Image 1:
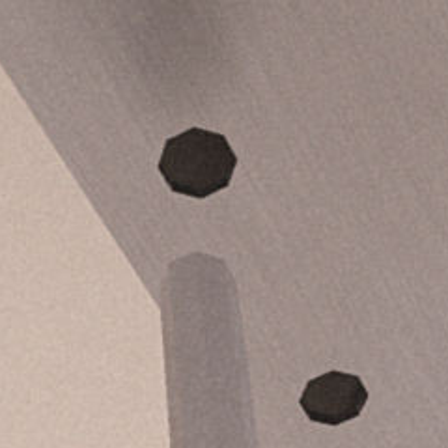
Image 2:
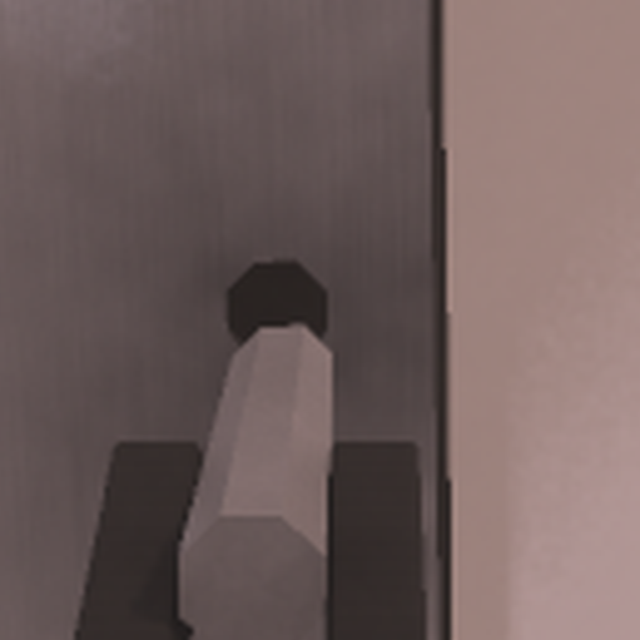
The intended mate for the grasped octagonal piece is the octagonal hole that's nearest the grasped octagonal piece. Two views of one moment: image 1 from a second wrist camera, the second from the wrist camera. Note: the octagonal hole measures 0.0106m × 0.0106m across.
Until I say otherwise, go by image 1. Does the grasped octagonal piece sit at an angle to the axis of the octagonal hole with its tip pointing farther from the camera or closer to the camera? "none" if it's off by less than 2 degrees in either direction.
none

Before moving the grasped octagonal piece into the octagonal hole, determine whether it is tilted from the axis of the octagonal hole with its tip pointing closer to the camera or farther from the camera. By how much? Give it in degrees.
Closer, 1 degree

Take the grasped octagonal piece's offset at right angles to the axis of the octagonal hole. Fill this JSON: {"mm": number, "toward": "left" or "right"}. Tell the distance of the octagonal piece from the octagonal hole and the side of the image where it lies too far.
{"mm": 2, "toward": "left"}

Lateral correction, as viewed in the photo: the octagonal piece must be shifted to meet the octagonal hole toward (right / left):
Right
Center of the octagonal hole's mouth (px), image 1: x=197, y=163
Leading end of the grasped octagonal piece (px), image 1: x=197, y=284
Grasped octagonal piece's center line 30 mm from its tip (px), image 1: x=213, y=433
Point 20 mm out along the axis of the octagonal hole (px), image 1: x=206, y=238
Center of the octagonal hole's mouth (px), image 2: x=277, y=311
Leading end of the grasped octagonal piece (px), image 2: x=283, y=375
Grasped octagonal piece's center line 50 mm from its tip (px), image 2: x=263, y=507
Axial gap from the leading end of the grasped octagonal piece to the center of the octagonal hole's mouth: 30 mm
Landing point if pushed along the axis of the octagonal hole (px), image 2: x=292, y=316
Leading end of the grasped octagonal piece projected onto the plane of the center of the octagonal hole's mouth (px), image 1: x=185, y=165
